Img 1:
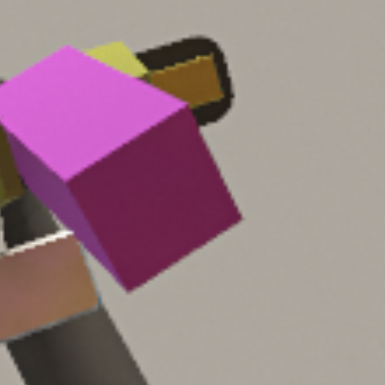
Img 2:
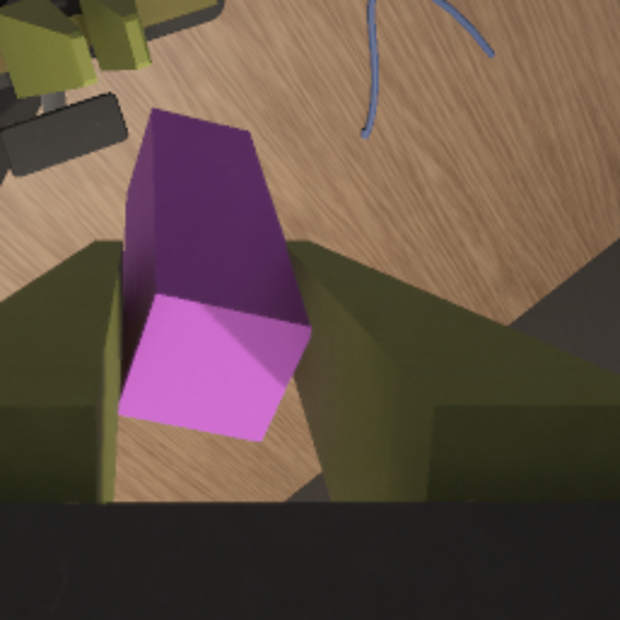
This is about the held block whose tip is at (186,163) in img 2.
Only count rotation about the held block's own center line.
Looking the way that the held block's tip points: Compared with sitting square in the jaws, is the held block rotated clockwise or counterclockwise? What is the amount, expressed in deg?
clockwise, 15°
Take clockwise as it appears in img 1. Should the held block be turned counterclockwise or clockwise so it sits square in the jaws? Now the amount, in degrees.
clockwise, 15°
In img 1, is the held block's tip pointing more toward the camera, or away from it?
toward
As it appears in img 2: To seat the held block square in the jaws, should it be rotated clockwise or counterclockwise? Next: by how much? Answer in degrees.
counterclockwise, 15°
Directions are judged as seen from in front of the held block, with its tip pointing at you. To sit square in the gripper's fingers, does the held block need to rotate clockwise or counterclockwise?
clockwise
